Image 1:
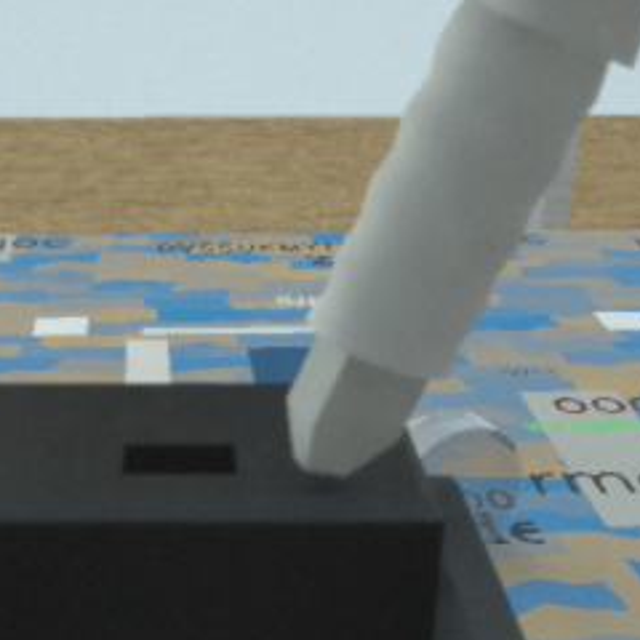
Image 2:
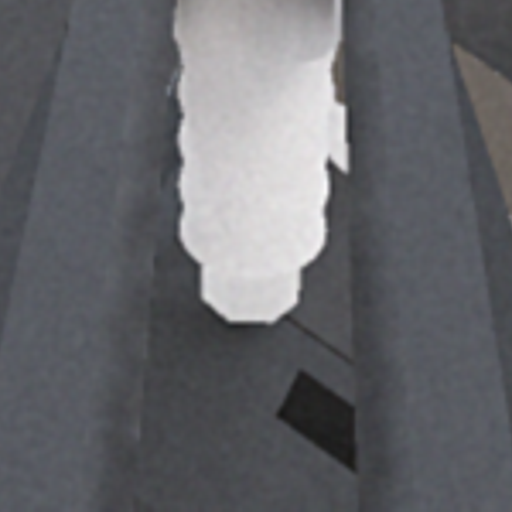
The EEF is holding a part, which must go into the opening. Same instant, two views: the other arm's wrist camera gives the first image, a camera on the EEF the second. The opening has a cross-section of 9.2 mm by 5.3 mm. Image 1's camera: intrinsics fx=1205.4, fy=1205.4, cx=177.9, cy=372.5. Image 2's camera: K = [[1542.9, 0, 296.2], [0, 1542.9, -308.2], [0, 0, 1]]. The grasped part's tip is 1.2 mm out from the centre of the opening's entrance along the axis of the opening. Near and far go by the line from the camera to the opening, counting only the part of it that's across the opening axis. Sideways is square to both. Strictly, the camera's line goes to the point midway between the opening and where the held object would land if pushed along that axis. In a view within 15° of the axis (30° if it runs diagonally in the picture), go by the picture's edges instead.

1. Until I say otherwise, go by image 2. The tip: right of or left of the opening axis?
Left

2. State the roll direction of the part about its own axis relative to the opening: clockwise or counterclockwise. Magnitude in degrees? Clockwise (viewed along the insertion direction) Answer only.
Counterclockwise, 23 degrees

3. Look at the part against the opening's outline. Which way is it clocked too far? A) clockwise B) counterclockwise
B

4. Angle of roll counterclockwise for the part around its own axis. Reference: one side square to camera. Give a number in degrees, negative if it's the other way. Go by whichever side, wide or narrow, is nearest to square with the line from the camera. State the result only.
-2

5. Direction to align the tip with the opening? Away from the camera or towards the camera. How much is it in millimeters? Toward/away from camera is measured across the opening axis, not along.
Towards, 1.6 mm

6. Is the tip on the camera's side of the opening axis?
No

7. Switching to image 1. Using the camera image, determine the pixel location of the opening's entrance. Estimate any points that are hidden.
(179, 459)

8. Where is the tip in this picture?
(319, 466)

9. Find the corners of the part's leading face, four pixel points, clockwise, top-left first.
(294, 456), (332, 462), (344, 476), (305, 470)

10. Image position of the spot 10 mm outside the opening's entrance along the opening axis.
(179, 344)

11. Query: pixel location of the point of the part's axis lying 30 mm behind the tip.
(499, 105)

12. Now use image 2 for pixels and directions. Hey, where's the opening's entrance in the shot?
(331, 423)

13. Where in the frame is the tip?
(250, 311)

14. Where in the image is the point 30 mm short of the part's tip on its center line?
(256, 66)

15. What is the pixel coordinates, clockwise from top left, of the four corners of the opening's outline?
(300, 367), (386, 429), (364, 480), (275, 416)

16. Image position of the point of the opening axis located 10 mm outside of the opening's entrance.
(377, 371)

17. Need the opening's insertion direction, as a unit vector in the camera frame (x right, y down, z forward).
[-0.37, 0.71, 0.60]

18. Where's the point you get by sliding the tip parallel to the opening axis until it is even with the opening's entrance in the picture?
(245, 317)

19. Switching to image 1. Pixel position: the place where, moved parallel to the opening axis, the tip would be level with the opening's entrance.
(318, 480)

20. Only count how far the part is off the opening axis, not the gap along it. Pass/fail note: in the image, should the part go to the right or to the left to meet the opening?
To the left

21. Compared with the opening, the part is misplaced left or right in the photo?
Right
